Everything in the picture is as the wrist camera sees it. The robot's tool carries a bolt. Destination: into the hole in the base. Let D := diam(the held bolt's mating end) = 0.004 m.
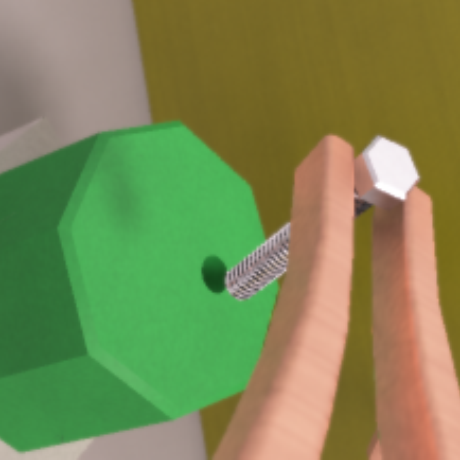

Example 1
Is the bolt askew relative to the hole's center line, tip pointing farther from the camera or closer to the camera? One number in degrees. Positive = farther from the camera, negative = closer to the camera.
11
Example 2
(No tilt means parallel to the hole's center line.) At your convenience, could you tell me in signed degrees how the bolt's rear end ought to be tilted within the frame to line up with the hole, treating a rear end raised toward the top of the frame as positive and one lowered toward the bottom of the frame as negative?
-13°
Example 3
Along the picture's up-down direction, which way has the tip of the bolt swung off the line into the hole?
Downward
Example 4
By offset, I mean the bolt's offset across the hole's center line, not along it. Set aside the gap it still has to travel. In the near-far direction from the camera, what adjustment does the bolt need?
Move it farther from the camera.
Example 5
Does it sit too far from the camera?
No.
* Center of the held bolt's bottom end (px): x=238, y=284
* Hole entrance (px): x=215, y=274
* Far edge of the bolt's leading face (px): x=251, y=280
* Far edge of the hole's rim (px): x=227, y=270
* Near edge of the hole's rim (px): x=202, y=277
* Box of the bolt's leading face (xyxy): [224, 269, 252, 300]
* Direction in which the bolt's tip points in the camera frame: [-0.54, 0.56, 0.63]
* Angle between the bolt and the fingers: 72°
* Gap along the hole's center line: 17.1 mm
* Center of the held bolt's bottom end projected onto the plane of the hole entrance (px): x=138, y=313
